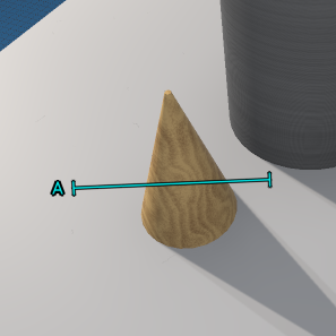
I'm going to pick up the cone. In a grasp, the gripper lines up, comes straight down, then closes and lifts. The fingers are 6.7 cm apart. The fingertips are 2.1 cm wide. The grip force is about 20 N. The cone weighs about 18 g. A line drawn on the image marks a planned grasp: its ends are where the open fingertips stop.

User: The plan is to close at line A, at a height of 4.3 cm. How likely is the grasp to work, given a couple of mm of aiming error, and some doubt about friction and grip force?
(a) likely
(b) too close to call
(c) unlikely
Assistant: c
